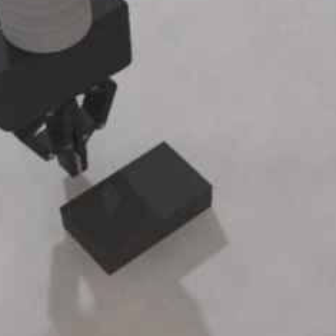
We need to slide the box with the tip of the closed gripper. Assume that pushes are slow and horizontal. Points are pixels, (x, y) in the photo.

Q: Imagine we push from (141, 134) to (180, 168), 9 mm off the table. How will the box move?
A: It slides, and turns clockwise by about 20° (seen from above).
